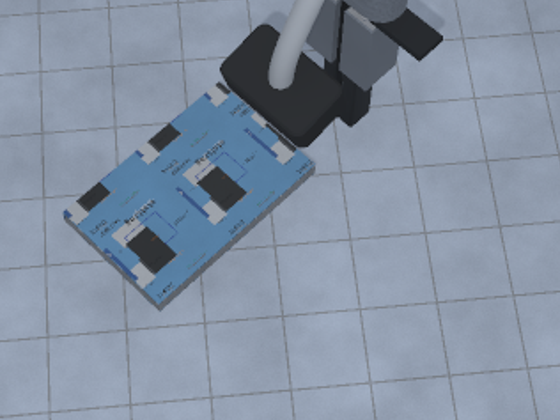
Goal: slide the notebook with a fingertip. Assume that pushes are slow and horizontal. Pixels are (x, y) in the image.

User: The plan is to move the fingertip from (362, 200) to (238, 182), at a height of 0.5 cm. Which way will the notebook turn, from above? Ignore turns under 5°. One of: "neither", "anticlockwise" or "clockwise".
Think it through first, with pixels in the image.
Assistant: In the image, it goes mostly left.
The center of mass is at (190, 192).
The push's line passes above the center of mass.
Pushing left, above the center of mass, turns it counterclockwise.
Answer: anticlockwise
